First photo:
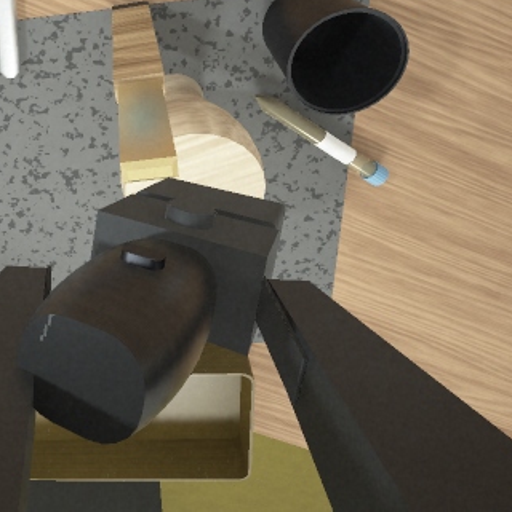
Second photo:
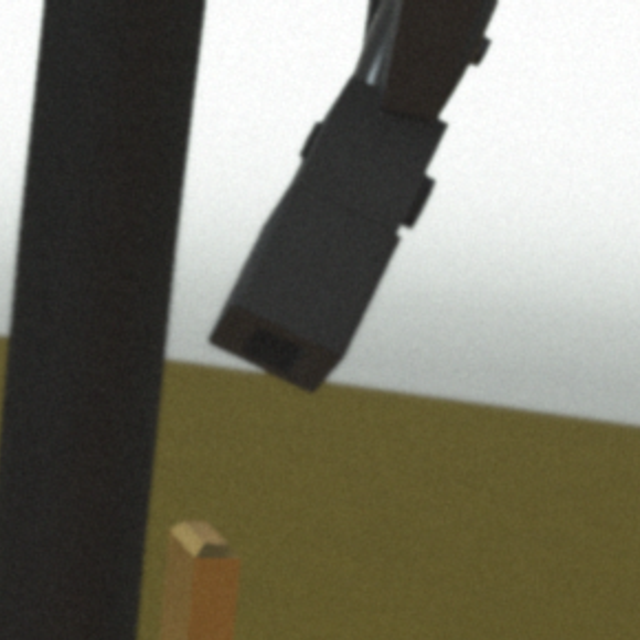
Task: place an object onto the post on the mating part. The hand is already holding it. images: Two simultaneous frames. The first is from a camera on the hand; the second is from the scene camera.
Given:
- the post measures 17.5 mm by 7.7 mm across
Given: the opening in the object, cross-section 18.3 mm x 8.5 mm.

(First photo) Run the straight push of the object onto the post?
No. Swing the object's tail end 16.6 degrees right and 29.0 degrees away from the camera, pivoting on its leading end. Twist it 12.6 degrees counterclockwise, as seen from its tail end. Shift the object 14.6 mm left and 3.5 mm away from the camera. Then slide it straight on.

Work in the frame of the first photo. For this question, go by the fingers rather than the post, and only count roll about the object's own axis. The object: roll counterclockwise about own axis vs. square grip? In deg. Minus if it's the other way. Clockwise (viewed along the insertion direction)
-6.1
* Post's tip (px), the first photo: [149, 173]
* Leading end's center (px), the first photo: [215, 227]
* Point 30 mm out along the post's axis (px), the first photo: [157, 236]
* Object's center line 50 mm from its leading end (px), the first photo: [153, 295]
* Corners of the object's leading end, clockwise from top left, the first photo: [164, 176], [287, 204], [270, 283], [152, 248]
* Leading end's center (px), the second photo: [273, 350]
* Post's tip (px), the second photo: [205, 532]
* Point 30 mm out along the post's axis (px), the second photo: [221, 354]
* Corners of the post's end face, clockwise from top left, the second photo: [184, 521], [206, 522], [227, 543], [204, 543]
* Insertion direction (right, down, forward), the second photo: [-0.06, 0.96, 0.29]
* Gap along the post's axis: 34.0 mm
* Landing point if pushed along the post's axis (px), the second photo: [254, 556]
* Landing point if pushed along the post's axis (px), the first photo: [196, 155]

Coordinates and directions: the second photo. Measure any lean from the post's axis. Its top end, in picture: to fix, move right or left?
left

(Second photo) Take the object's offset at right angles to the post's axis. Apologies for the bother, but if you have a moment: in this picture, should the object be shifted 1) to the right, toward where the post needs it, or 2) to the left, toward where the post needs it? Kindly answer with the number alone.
2

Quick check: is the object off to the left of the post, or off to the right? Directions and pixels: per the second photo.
It's off to the right.
